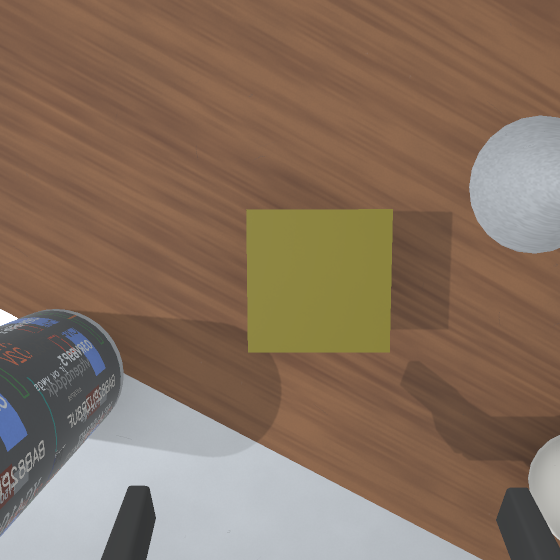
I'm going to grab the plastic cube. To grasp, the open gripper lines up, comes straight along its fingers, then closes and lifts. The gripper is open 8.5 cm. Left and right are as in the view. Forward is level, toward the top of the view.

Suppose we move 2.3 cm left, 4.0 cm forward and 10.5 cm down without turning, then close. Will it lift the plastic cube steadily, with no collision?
No

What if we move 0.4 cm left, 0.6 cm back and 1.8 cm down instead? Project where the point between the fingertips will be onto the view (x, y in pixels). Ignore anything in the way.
[306, 489]

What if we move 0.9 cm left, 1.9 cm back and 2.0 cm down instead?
[287, 528]
